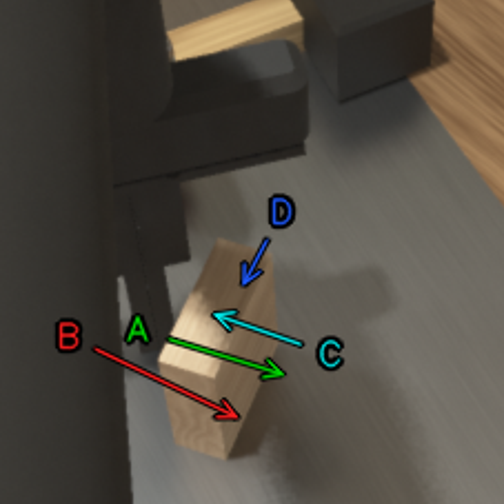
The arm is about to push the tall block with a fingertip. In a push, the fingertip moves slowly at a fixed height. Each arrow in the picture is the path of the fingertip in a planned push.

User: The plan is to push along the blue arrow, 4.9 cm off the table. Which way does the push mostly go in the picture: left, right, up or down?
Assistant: down

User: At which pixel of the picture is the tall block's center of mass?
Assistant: (222, 351)

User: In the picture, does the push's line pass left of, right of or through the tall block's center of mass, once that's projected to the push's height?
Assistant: Through it

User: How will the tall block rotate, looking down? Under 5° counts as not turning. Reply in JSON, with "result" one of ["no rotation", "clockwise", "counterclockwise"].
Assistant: {"result": "no rotation"}
